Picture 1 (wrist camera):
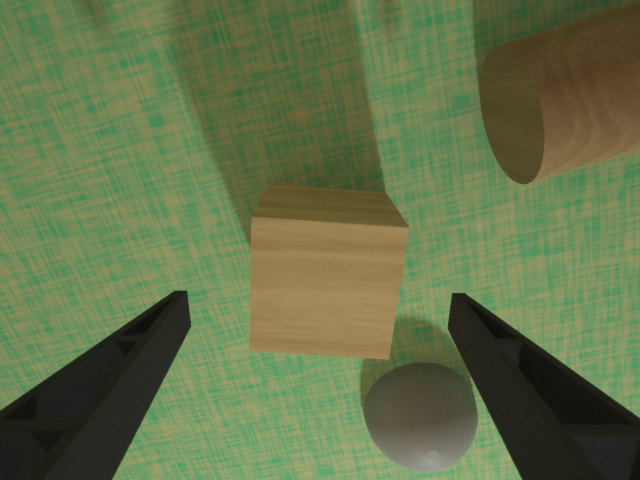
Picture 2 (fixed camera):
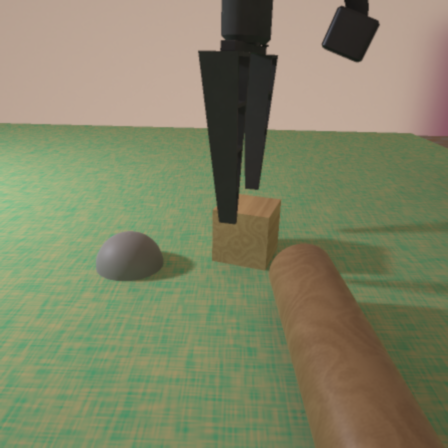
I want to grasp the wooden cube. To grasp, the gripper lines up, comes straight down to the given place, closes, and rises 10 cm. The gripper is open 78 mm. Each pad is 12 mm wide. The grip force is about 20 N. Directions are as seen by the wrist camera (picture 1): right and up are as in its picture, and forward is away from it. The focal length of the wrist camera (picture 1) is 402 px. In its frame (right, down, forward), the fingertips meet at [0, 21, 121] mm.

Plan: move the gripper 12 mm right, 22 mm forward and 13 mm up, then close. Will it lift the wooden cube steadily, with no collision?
Yes

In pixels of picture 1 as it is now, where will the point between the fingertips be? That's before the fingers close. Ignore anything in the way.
[354, 262]

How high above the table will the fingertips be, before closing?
18 mm
